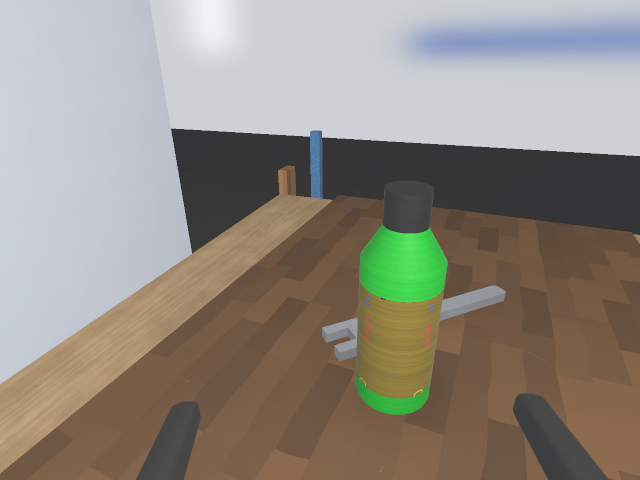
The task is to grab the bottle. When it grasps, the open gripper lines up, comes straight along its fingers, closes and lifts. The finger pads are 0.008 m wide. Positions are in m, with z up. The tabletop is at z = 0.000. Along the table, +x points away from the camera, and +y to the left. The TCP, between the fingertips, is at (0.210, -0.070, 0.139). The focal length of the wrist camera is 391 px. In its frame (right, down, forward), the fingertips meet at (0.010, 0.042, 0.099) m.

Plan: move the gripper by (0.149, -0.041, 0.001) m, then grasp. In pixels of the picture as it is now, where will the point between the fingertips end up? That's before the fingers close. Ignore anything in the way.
(404, 203)

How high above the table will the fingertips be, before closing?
0.140 m

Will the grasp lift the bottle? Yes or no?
Yes
